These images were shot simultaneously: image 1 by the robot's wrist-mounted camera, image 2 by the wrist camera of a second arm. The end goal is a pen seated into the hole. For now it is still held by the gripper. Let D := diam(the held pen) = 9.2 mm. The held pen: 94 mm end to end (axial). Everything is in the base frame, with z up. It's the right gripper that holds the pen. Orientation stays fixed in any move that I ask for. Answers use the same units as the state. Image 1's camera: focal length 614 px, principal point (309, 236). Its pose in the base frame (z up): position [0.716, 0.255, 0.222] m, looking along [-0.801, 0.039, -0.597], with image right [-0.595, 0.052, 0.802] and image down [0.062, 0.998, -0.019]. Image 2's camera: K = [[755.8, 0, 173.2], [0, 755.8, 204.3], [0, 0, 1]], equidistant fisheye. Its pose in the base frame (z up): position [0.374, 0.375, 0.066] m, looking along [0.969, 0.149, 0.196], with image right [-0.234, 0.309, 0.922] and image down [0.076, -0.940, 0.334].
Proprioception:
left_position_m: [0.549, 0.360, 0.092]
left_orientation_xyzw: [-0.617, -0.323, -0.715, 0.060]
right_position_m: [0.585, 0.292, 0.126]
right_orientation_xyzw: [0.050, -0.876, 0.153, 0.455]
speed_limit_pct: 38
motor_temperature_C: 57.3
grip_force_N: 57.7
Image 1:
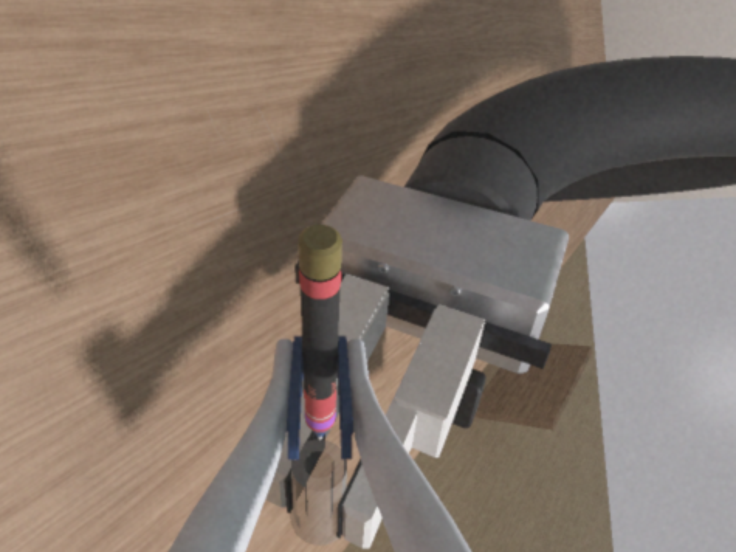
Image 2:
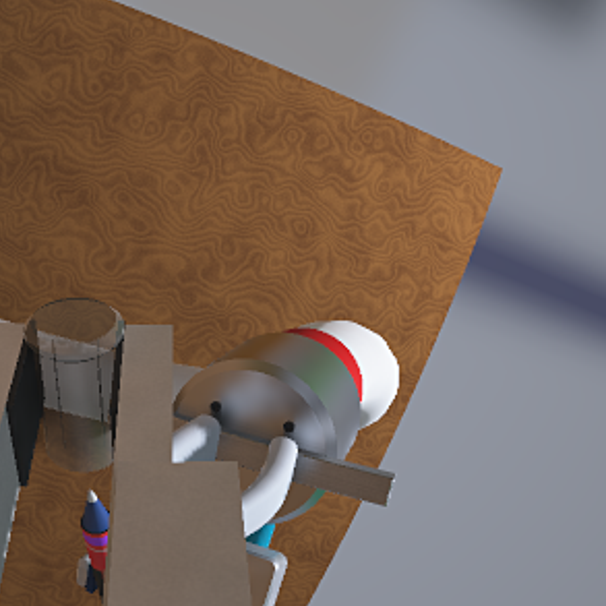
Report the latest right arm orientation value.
[0.050, -0.876, 0.153, 0.455]
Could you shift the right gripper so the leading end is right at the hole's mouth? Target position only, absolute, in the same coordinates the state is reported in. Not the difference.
[0.578, 0.305, 0.120]
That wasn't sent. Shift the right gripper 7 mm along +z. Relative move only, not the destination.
[0.000, 0.000, 0.007]
